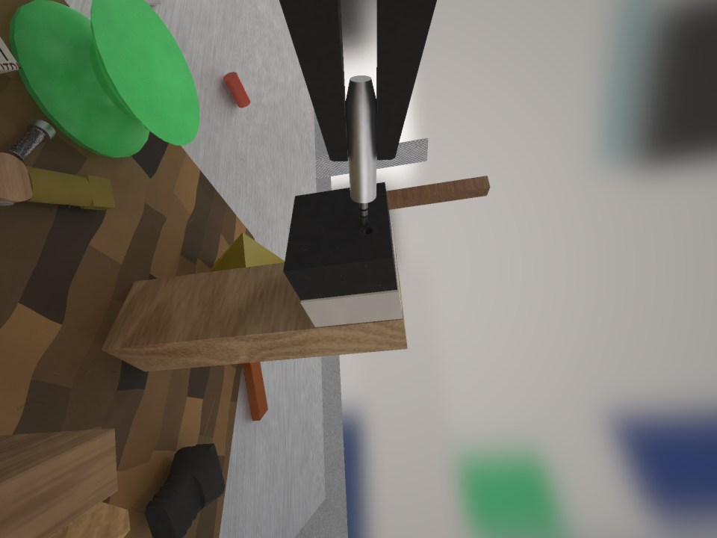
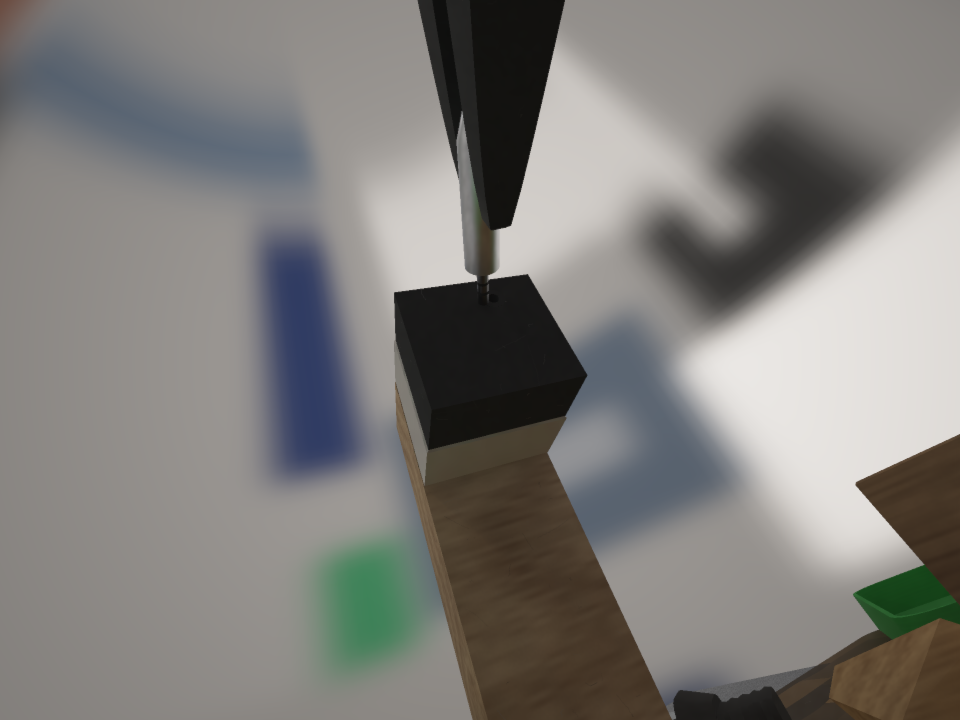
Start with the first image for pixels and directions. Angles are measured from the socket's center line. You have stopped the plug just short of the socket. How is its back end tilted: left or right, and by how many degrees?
Right, 9°
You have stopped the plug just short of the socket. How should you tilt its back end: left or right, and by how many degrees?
Left, 9°
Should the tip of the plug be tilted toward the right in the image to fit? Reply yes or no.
yes
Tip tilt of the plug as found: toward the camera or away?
As found, the tip is tilted 6° toward the camera.
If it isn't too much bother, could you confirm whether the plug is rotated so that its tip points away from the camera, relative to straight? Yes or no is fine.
No
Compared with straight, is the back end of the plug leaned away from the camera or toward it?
Away from the camera
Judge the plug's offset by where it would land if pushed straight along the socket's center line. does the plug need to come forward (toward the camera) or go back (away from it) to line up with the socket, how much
forward, 4.3 mm
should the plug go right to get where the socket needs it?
yes
